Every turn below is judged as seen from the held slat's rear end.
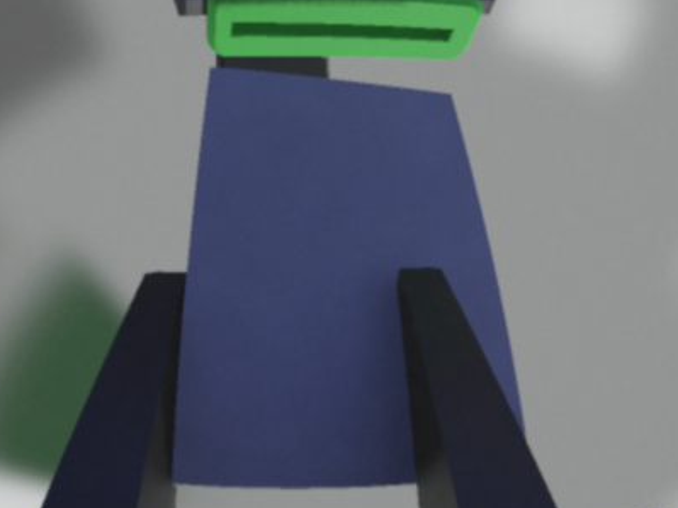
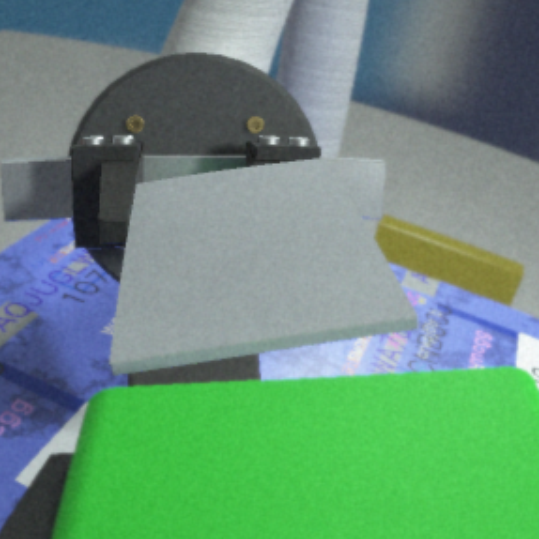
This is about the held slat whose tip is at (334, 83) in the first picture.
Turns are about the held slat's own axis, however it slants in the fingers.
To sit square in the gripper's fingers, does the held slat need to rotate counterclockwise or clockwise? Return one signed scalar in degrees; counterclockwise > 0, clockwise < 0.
+9
